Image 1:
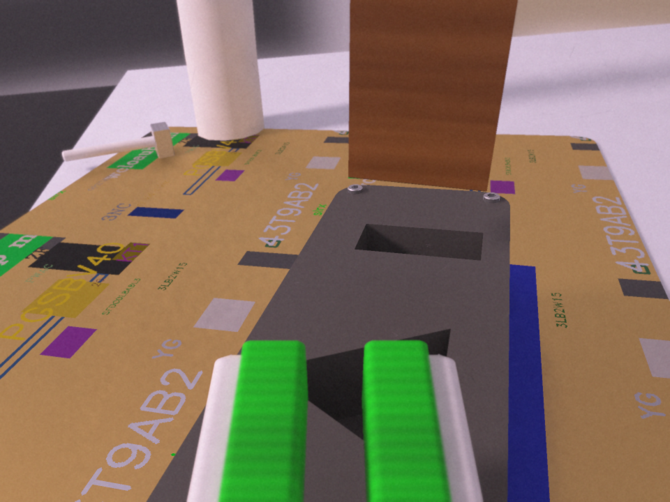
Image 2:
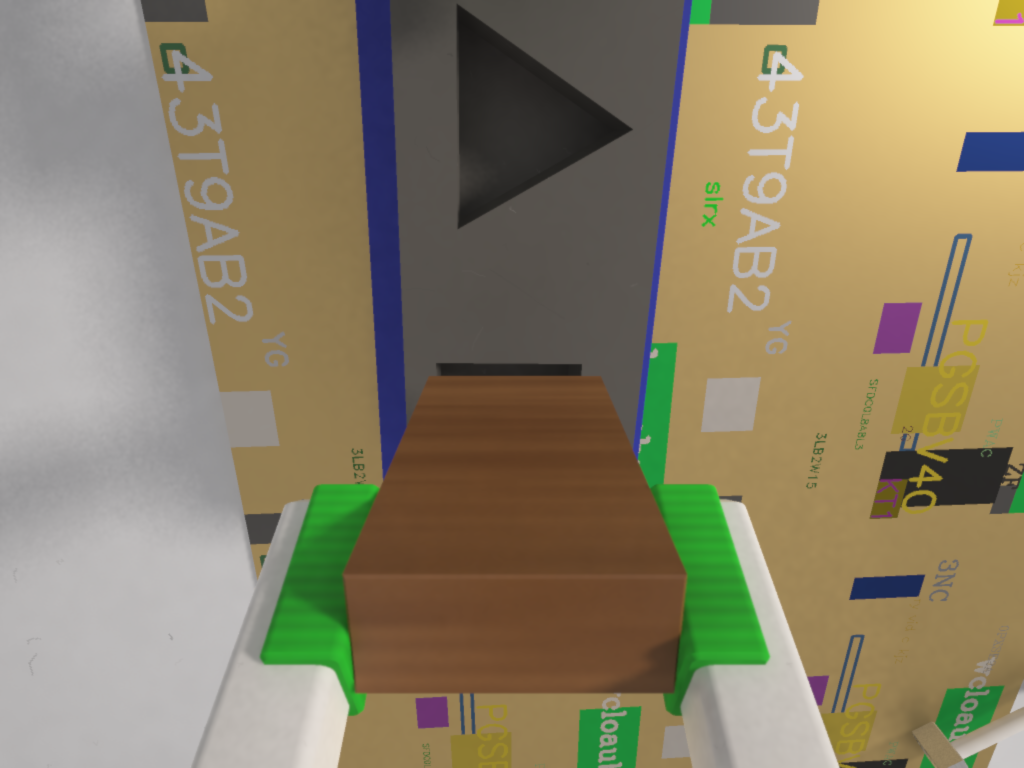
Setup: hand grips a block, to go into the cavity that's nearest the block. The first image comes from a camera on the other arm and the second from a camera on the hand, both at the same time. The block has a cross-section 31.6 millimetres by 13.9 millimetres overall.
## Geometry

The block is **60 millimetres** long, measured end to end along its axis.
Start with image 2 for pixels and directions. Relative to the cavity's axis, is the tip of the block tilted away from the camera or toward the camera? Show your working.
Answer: Tip at [514, 410]
50 mm back along its center line: [514, 572]
If it were straight, that would be at [542, 592]
The difference has a component of 22.2 px toward the camera
At about 7.23 px/mm, that's 22.2 / 7.23 = 3.1 mm
Its tail end leans asin(3.1 / 50) = 4° that way, so its tip points away from the camera
Answer: Away

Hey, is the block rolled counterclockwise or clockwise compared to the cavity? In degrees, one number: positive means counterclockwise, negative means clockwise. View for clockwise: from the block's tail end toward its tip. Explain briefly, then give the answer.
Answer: Across its tip, its midline runs from [430, 410] to [598, 410]
Matched to the cavity, that would run from [430, 408] to [598, 412]
So it's rolled about 2° counterclockwise
Answer: 2

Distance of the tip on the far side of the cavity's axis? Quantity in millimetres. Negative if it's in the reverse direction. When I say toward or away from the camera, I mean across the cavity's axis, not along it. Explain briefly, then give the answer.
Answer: Image 2: tip at [514, 410], cavity at [508, 394]
Image 1: tip at [419, 171], cavity at [419, 240]
Let g be the gap along the axis, d the offset away from image 2's camera, and s the offset to the right in image 2
s ≈ 0.7 mm
In image 2 it looks 3.2 mm out along the axis: 0.39 g + 0.92 d - 0.01 s = 3.2
In image 1 it looks 16.5 mm out along the axis: 0.87 g + 0.49 d - 0.02 s = 16.5
Solving: g = 22.4 mm, d = -6.0 mm
Answer: -6.0
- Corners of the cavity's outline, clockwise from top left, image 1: [366, 223], [483, 232], [480, 260], [354, 249]
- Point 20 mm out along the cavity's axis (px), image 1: [421, 170]
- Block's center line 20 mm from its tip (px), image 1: [426, 88]
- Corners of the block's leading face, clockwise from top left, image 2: [429, 375], [600, 375], [597, 444], [432, 444]
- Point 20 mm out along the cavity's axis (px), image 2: [514, 433]
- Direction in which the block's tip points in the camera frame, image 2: [0.00, -0.32, 0.95]
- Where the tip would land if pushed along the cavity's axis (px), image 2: [508, 369]
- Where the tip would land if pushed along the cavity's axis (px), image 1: [417, 252]

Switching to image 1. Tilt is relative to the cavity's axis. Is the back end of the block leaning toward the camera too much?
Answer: Yes

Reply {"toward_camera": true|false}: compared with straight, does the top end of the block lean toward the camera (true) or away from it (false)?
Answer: {"toward_camera": true}
